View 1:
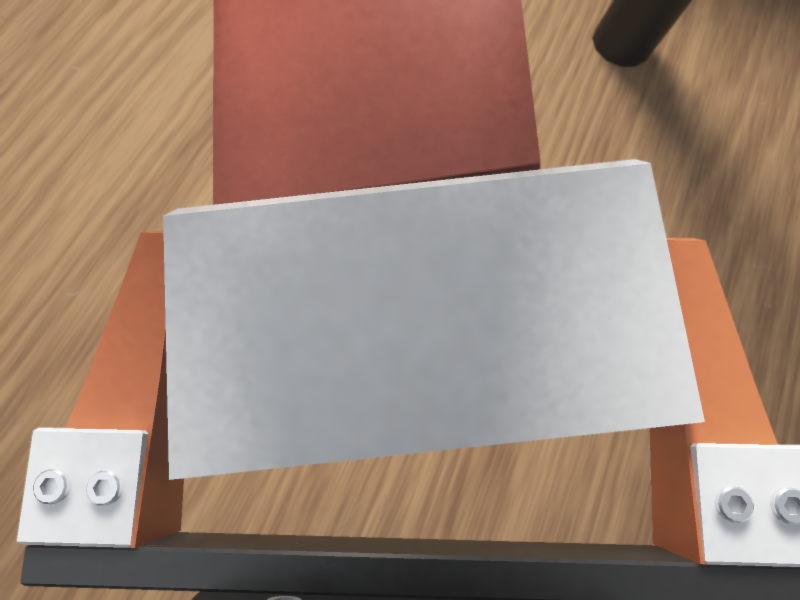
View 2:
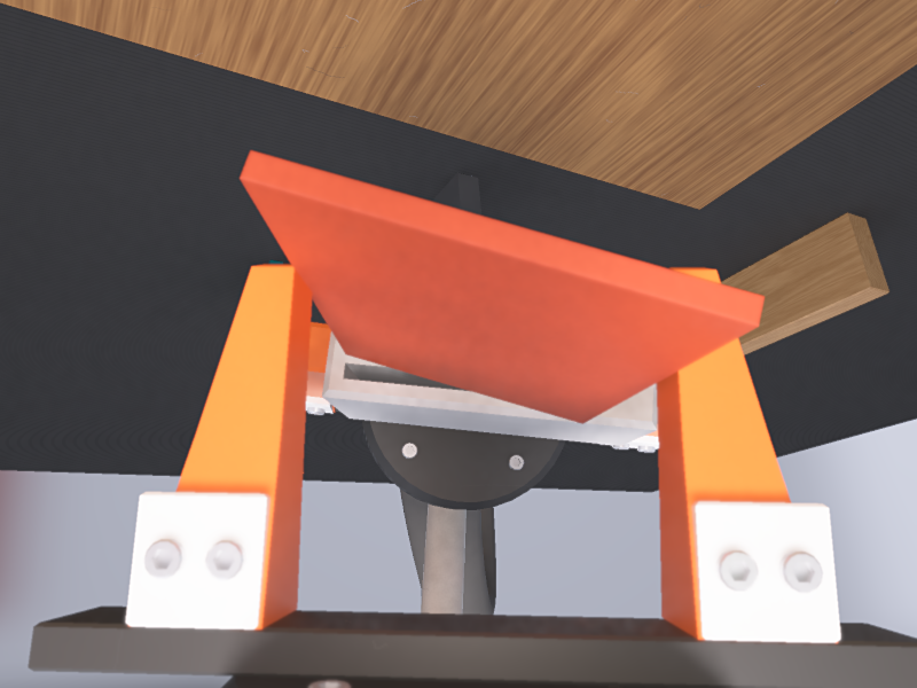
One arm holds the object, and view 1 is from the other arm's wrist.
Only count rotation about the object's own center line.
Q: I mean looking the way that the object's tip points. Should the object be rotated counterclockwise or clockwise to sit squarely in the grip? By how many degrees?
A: counterclockwise, 15 degrees
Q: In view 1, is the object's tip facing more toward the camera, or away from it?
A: toward
